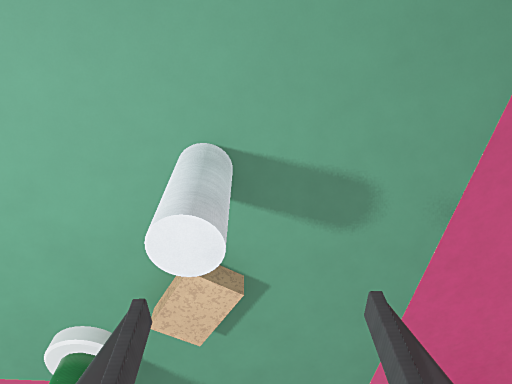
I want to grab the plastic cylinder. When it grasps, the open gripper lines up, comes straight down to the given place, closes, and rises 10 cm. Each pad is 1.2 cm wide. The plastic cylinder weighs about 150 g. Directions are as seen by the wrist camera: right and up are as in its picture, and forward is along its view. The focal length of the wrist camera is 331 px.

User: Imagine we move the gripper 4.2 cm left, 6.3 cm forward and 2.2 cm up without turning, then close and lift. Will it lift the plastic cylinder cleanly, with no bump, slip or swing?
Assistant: Yes.

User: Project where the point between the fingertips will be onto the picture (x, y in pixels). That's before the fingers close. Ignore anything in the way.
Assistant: (185, 232)

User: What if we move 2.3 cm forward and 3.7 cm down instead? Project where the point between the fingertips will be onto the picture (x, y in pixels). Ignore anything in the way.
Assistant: (257, 368)

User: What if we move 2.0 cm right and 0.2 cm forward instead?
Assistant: (307, 305)

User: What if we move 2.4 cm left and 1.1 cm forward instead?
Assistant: (202, 297)

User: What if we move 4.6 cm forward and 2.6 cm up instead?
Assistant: (257, 229)
